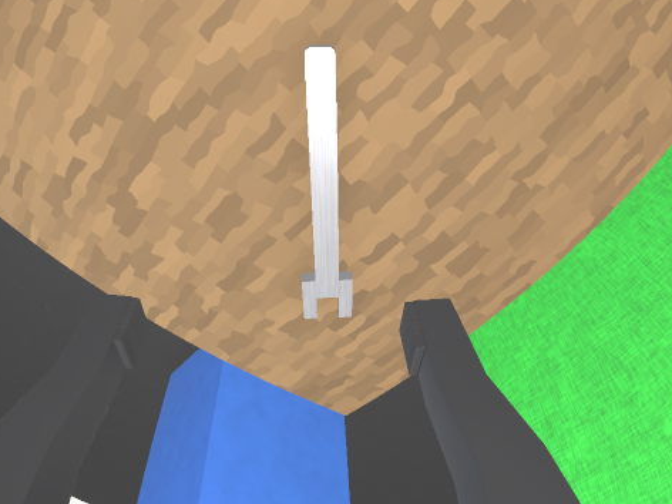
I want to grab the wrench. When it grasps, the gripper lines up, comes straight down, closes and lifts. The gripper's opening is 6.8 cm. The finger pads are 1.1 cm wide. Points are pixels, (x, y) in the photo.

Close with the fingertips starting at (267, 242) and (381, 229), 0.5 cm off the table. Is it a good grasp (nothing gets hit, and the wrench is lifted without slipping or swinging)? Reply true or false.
true
